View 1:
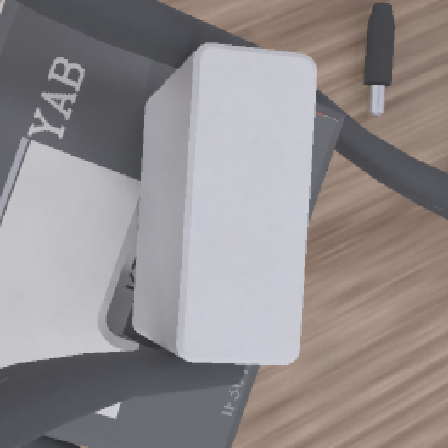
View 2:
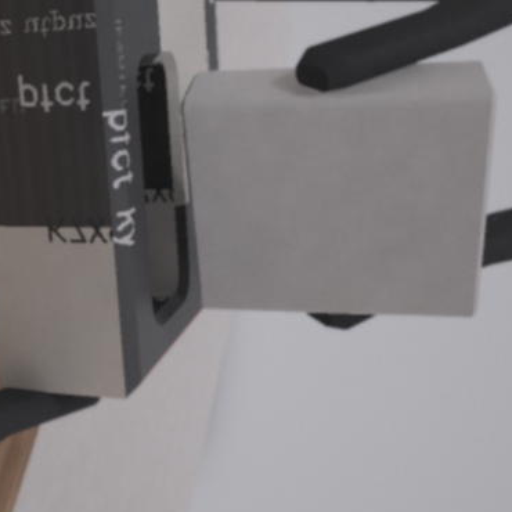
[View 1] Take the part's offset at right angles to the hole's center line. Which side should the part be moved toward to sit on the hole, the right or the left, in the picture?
right

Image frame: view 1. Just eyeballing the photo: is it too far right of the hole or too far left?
It's too far left.

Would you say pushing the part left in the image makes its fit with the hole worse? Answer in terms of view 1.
Yes

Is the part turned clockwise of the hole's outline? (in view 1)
No.

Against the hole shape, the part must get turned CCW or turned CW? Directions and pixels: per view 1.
CW

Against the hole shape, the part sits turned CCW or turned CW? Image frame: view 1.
CCW

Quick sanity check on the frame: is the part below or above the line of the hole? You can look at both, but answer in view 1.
Above

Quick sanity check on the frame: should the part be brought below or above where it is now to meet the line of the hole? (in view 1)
Below

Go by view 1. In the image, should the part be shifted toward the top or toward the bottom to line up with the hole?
Toward the bottom

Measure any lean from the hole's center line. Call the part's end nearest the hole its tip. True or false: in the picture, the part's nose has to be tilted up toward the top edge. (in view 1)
True

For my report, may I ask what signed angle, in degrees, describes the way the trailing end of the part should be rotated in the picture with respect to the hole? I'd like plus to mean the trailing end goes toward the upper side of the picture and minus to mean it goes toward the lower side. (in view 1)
-3°

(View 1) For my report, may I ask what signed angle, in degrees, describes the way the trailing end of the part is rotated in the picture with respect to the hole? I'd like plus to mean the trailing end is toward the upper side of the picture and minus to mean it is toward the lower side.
+3°

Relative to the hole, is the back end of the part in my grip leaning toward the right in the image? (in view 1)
No

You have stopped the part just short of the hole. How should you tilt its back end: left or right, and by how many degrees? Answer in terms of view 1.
Right, 5°
